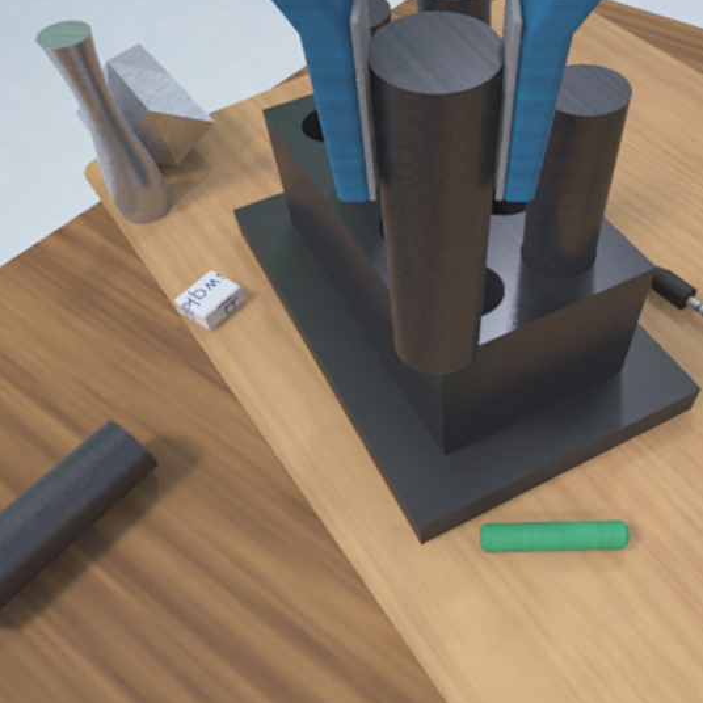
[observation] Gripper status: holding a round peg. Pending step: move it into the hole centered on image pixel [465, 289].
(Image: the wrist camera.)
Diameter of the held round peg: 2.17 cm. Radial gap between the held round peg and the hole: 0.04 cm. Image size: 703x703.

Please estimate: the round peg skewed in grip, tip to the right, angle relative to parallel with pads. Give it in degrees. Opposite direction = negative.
0
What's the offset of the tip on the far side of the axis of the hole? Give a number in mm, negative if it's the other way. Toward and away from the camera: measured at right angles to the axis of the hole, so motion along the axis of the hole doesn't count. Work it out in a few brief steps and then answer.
Tip at (437, 339), hole at (465, 289)
Gap along the axis ≈ 8.7 mm
Pushed straight in, it lands at (438, 362)
Its miss has a component of 71.8 px nearer to the camera
Scale that way ≈ 2.69 px/mm
Offset = 71.8 / 2.69 = 26.7 mm
Answer: -26.7
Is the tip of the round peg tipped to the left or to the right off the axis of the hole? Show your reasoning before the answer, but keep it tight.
Tip at (437, 339)
50 mm back along its center line: (436, 168)
If it were straight, that would be at (429, 158)
The difference has a component of 7.3 px to the right
At about 5.35 px/mm, that's 7.3 / 5.35 = 1.4 mm
Its rear end leans asin(1.4 / 50) = 2° that way, so its tip points to the left
Answer: Left
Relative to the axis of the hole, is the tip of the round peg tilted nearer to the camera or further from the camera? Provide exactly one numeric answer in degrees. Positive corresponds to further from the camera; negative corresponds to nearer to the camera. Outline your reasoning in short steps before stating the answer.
If it were straight, the round peg would be seen about 42° from end-on
It's seen about 39° from end-on
Its rear end leans 42 - 39 = 3° nearer to the camera, so its tip points further from the camera
Answer: 3
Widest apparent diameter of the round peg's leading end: 85 px
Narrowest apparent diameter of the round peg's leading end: 67 px
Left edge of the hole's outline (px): (426, 290)
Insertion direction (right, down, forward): [0.03, 0.51, 0.86]
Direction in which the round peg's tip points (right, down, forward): [0.00, 0.45, 0.89]
